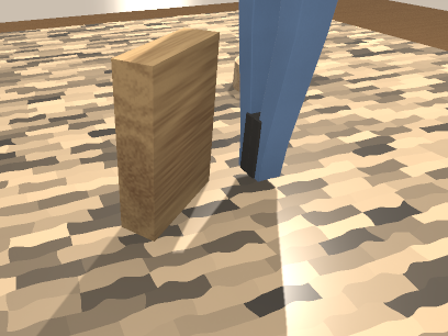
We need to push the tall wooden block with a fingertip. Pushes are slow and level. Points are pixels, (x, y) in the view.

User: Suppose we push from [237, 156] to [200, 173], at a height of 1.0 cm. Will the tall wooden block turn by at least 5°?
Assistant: No.
